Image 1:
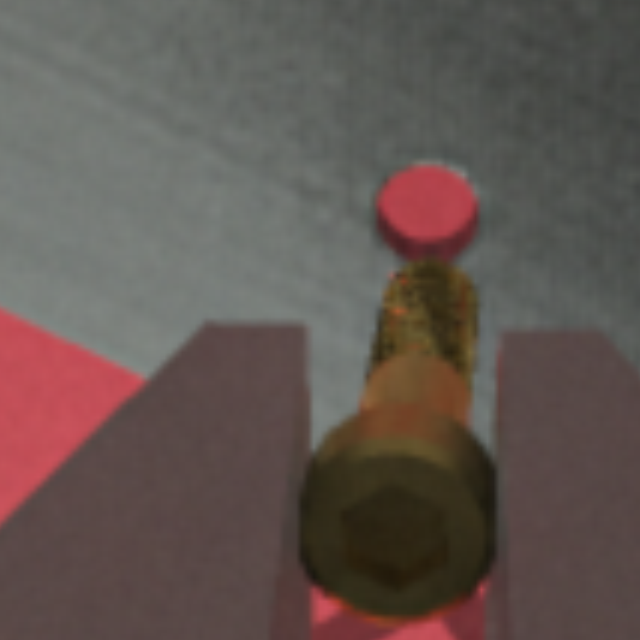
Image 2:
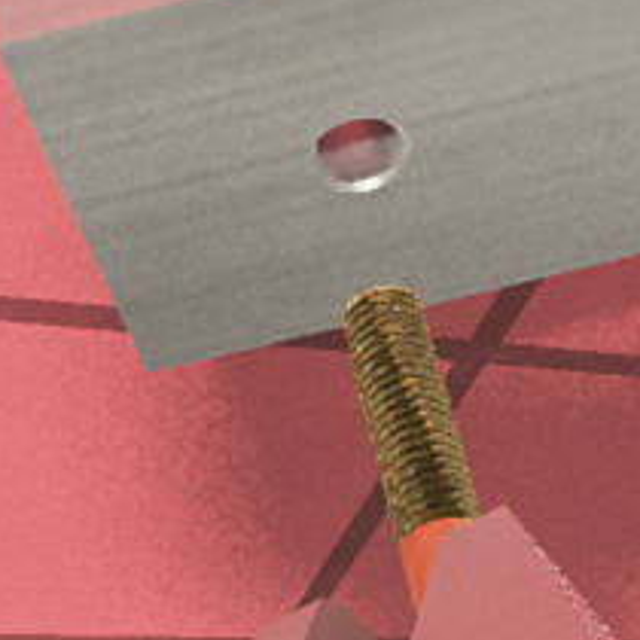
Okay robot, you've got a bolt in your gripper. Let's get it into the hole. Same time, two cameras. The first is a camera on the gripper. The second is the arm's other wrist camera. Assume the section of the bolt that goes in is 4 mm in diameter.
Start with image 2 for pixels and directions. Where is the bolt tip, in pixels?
(380, 311)
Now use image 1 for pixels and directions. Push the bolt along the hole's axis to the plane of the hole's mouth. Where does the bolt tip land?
(432, 245)
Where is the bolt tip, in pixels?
(431, 303)
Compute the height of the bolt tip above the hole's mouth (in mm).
10.6 mm
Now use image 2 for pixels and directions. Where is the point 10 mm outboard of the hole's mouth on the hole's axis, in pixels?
(397, 310)
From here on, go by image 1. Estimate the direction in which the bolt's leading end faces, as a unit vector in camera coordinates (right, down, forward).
[0.08, -0.31, 0.95]
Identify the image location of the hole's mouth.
(427, 217)
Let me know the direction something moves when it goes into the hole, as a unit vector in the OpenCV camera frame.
[0.04, -0.29, 0.96]
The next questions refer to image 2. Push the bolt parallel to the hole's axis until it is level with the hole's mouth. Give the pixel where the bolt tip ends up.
(341, 145)
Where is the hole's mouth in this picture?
(360, 156)
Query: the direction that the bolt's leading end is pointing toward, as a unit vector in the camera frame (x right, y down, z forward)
[-0.22, -0.84, 0.49]
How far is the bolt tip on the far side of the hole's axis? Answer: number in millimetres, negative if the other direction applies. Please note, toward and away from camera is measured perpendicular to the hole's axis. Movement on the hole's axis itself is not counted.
-1.0
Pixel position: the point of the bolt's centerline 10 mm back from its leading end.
(426, 480)
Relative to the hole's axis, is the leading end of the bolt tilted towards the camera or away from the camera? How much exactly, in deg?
away, 2.1 degrees
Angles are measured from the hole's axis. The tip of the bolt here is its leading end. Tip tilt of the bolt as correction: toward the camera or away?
As correction, the tip should be tilted 2.1° toward the camera.
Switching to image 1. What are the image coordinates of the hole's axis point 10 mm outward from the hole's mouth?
(426, 269)
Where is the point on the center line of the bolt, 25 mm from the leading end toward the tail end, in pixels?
(397, 522)
